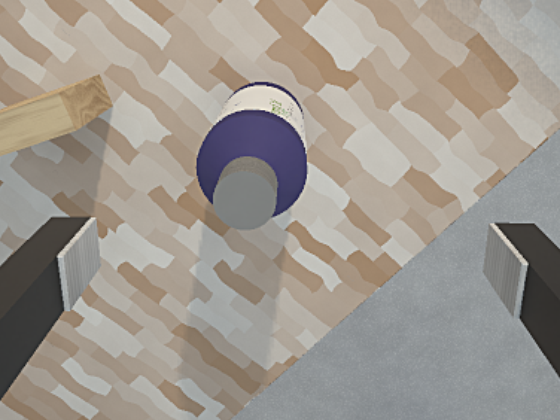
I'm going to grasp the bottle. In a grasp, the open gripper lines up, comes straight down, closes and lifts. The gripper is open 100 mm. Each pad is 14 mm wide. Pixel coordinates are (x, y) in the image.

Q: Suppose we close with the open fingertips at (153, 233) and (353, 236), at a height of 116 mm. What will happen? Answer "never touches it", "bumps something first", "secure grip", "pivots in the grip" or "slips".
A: never touches it
